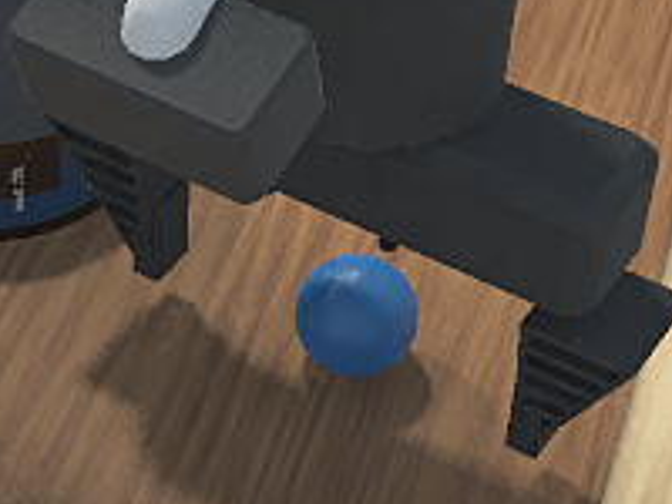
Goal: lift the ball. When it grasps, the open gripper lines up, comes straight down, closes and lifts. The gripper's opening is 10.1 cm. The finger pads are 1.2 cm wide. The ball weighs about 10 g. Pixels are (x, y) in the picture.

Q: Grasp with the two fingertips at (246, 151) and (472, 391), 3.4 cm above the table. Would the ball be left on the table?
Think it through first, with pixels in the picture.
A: Way in: clear.
Between the pads: nothing. They close 0.2 cm short of it.
Answer: Yes
